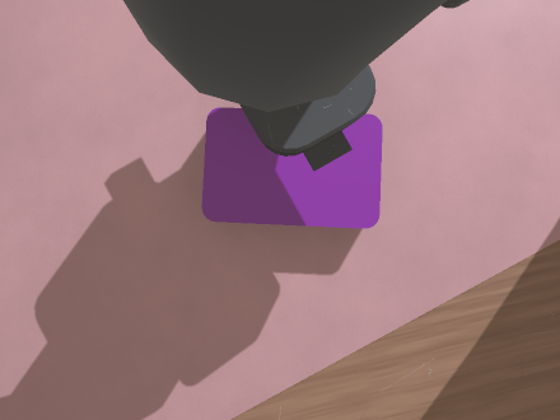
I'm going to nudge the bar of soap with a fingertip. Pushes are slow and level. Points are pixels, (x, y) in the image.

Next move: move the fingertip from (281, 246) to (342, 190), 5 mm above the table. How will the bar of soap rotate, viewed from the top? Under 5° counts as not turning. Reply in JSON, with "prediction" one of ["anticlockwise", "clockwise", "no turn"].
{"prediction": "anticlockwise"}
